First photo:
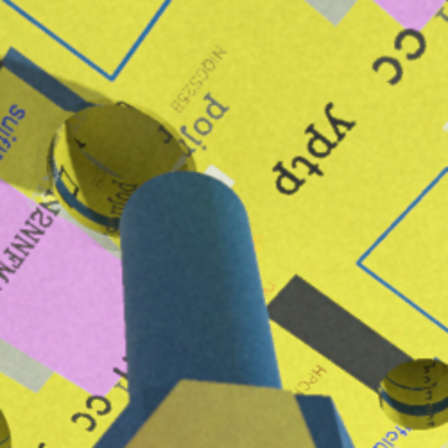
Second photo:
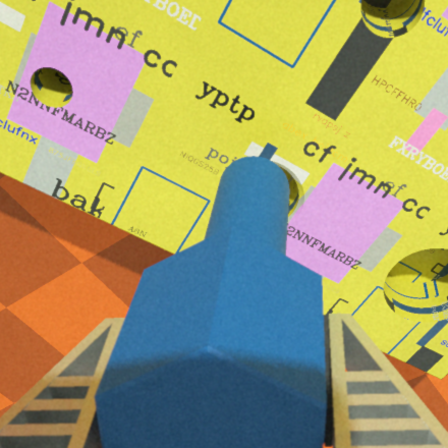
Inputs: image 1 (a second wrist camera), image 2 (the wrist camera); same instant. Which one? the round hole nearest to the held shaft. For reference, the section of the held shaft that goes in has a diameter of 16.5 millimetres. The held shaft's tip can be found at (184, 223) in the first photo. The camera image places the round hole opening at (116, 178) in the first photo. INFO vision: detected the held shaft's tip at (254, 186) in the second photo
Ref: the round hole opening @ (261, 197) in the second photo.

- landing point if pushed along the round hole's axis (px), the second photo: (256, 162)
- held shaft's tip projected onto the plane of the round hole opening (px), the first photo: (192, 182)
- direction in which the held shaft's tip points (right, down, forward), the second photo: [0.02, -0.56, 0.83]
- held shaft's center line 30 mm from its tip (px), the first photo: (200, 356)

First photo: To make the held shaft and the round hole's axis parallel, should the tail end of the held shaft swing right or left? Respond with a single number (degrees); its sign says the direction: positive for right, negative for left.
-9
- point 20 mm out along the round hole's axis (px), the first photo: (95, 254)
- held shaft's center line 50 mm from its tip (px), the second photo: (237, 296)
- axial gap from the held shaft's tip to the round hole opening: 11 mm
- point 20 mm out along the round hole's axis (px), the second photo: (258, 243)

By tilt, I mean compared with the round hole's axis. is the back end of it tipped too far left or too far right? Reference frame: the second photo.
left

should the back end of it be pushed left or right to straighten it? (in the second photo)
right

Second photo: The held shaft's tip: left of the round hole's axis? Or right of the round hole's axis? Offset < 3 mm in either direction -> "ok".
ok

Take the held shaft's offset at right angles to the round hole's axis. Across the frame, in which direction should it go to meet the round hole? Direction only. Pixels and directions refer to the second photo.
right
